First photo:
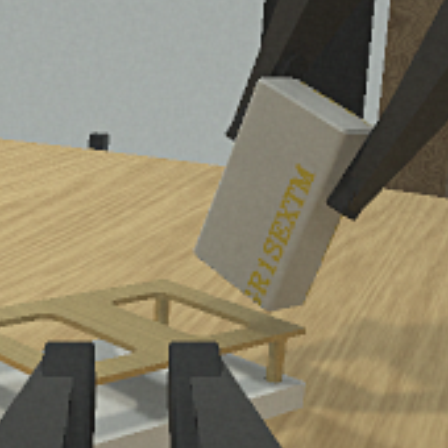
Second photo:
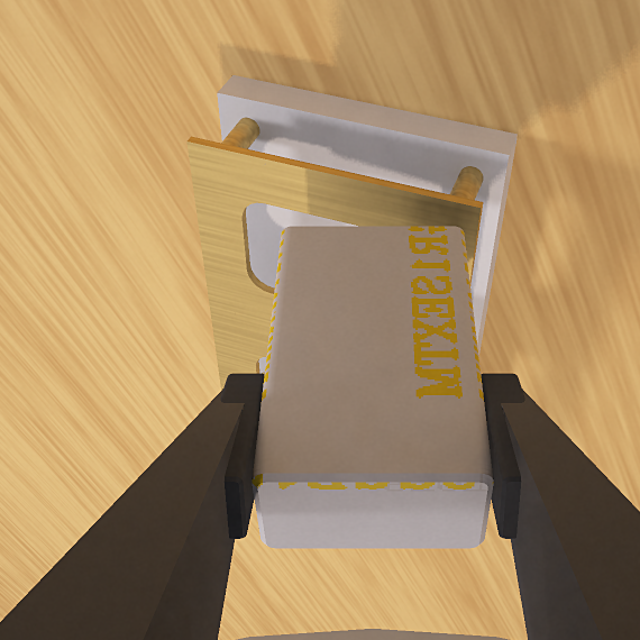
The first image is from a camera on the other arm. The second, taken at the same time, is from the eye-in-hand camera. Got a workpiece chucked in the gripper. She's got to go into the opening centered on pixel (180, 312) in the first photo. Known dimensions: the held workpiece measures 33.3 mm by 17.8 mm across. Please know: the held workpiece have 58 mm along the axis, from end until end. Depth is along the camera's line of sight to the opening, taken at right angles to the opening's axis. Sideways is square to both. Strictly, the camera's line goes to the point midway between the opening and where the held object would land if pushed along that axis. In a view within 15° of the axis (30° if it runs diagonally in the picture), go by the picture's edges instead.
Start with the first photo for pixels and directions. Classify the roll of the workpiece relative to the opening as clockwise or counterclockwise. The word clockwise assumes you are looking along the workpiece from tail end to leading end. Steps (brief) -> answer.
Across its leading end, its midline runs from (211, 251) to (285, 308)
Matched to the opening, that would run from (212, 251) to (283, 309)
So it's rolled about 2° counterclockwise
Final answer: Counterclockwise

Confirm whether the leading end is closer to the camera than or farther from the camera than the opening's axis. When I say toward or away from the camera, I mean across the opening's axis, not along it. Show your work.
The first photo: leading end at (247, 279), opening at (180, 312)
The second photo: leading end at (372, 262), opening at (331, 266)
Let g be the gap along the axis, d the offset away from the first photo's camera, and s the offset to the right in the first photo
s ≈ 18.8 mm
In the first photo it looks 11.5 mm out along the axis: 0.96 g + 0.28 d - 0.01 s = 11.5
In the second photo it looks 6.2 mm across the axis (right is positive): -0.9 d + 0.43 s = 6.2
Solving: g = 11.6 mm, d = 2.1 mm
Final answer: Farther

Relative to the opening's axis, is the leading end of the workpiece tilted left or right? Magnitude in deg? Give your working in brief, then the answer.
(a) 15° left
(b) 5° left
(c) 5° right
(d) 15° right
Leading end at (247, 279)
50 mm back along its center line: (309, 127)
If it were straight, that would be at (263, 110)
The difference has a component of 45.3 px right
At about 3.56 px/mm, that's 45.3 / 3.56 = 12.7 mm
Its tail end leans asin(12.7 / 50) = 15° that way, so its leading end points left
Final answer: a

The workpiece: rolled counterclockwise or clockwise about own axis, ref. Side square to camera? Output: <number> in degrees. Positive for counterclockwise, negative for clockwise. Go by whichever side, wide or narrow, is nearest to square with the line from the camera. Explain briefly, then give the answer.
Across its leading end, its midline runs from (211, 251) to (285, 308)
Square to the camera, that would run from (197, 258) to (296, 300)
So it's rolled about 33° clockwise
Final answer: -33

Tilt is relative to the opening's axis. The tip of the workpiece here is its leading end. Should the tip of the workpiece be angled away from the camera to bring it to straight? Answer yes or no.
no

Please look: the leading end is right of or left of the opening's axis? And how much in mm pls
Right, 18.8 mm
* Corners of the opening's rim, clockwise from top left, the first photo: (104, 301), (163, 290), (257, 324), (199, 338)
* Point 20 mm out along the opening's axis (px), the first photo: (185, 247)
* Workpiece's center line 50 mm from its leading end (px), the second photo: (372, 473)
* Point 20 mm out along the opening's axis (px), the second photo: (295, 328)
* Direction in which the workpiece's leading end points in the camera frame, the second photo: [0.00, -0.72, 0.70]
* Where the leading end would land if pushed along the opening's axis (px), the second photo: (391, 226)
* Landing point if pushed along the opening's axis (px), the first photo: (243, 317)

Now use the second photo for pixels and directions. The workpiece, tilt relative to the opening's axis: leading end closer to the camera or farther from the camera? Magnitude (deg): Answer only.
Farther, 8°

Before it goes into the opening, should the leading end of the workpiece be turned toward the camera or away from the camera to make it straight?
toward
